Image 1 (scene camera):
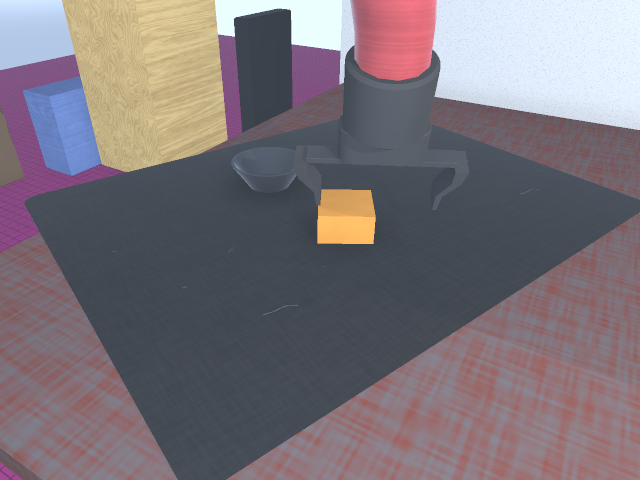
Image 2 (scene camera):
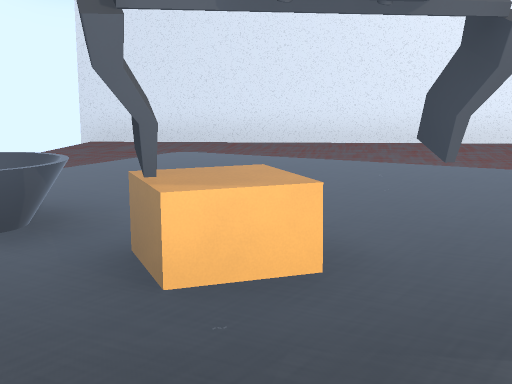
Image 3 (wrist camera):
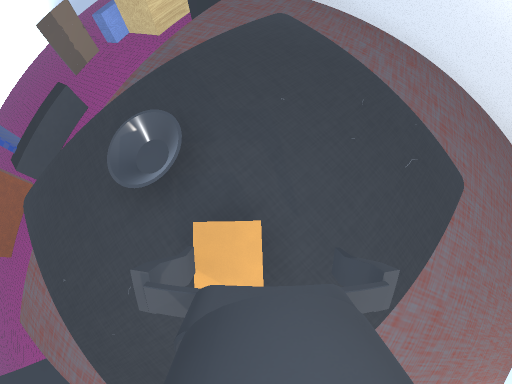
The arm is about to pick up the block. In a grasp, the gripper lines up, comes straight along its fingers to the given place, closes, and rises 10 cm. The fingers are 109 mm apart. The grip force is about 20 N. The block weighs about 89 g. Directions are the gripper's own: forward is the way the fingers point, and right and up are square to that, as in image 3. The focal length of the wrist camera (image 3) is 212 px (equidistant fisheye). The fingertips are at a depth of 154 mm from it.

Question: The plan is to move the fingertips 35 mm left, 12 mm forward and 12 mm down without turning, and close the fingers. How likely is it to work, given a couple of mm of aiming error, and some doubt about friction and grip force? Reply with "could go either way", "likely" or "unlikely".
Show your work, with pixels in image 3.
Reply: Open fingertips: (161, 263) and (287, 269)
Their height above the table: 23 mm
Way in: clear.
The fingers overlap it by 13 mm from their tips.
Width at the pads: 55 mm
Once gripped, the pads press on it head-on.
Weight: about 89 g
Center of mass: (229, 255)
The pads can hold that.
Answer: likely
